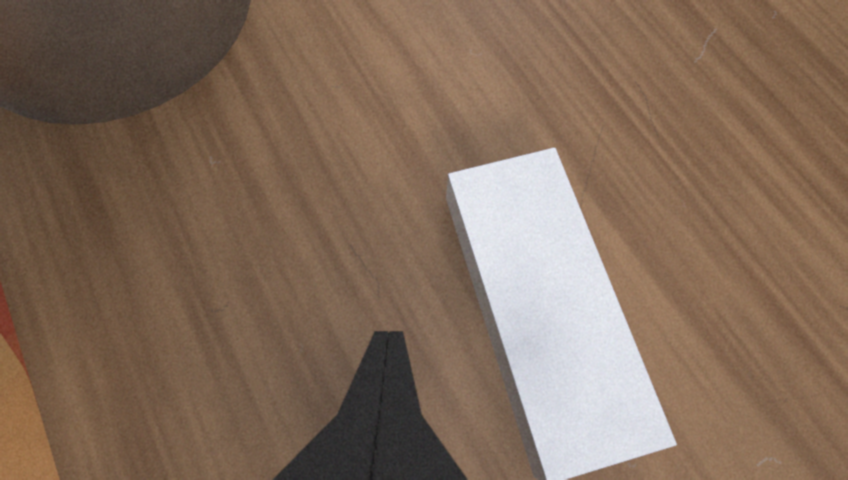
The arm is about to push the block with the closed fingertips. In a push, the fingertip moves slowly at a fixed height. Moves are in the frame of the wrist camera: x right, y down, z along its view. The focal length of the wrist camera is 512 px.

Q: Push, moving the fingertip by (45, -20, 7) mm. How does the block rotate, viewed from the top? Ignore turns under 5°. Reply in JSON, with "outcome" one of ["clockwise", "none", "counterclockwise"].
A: {"outcome": "clockwise"}

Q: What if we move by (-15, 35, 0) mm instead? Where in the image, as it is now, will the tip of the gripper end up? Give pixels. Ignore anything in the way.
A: (337, 464)

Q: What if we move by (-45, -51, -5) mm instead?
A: (231, 170)

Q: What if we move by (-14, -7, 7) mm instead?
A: (345, 318)

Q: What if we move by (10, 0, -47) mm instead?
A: (424, 394)

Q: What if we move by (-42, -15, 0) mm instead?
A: (246, 295)

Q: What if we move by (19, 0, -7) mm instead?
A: (456, 351)
